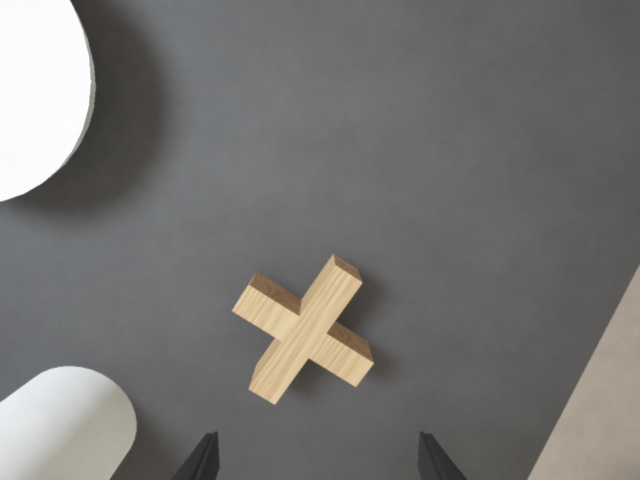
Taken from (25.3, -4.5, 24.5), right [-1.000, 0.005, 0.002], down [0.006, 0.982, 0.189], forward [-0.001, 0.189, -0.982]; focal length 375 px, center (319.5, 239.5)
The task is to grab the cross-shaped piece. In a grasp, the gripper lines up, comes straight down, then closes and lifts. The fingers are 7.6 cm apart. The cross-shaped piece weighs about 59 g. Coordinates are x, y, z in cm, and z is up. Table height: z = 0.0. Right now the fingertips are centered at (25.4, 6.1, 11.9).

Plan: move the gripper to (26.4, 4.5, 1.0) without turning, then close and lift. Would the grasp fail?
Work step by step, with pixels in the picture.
Open fingertips: (245, 305) and (360, 305)
Their height above the table: 1.0 cm
Way in: a finger hits the cross-shaped piece at (238, 305).
Answer: Yes
